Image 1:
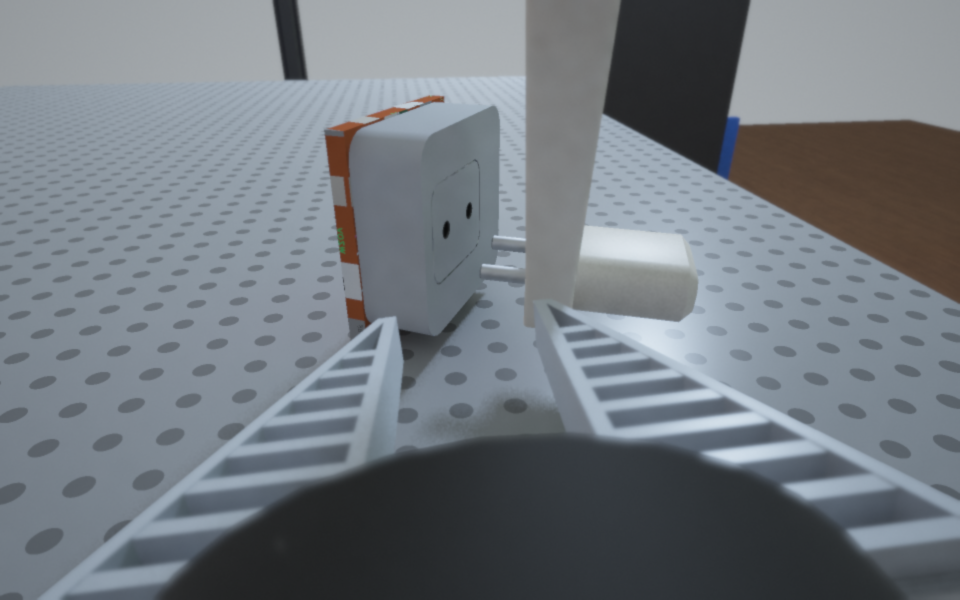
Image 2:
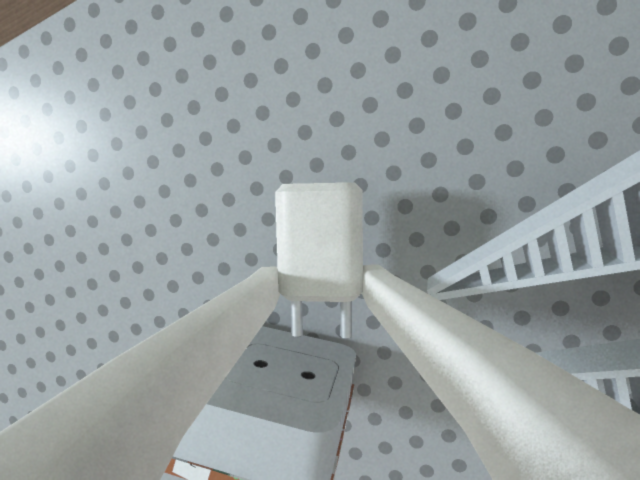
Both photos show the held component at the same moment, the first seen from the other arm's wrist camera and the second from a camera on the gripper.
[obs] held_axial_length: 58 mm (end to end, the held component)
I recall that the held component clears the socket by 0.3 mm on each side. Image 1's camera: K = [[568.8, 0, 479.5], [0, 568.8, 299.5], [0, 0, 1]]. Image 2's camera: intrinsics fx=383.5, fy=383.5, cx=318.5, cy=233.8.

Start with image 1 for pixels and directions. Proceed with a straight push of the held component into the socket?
No. Swing the held component's back end 9.5° closer to the camera, pivoting on its tip. Roll it 3.9° clockwise, as seen from its back end. Move the held component 0.010 m up in the image and 0.008 m farther from the camera. Then guide it straight in.
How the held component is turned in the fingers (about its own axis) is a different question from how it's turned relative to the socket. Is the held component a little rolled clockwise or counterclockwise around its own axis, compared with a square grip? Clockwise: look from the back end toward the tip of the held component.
clockwise
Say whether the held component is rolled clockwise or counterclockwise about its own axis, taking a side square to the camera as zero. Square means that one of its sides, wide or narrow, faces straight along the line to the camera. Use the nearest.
counterclockwise
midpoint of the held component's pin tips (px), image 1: (486, 256)
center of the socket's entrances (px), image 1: (458, 219)
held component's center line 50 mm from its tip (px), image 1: (659, 274)
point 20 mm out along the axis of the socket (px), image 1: (518, 227)
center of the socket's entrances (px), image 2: (284, 369)
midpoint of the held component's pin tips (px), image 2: (321, 336)
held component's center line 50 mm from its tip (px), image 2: (319, 206)
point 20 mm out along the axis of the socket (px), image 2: (290, 320)
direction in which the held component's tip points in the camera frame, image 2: [0.02, 0.99, 0.11]
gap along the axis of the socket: 0.014 m
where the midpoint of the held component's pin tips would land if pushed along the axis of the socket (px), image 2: (316, 369)
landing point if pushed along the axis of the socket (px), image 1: (444, 250)
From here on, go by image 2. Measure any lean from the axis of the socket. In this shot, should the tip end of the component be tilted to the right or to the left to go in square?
It should be tilted to the left.
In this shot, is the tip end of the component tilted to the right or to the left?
It's tilted to the right.
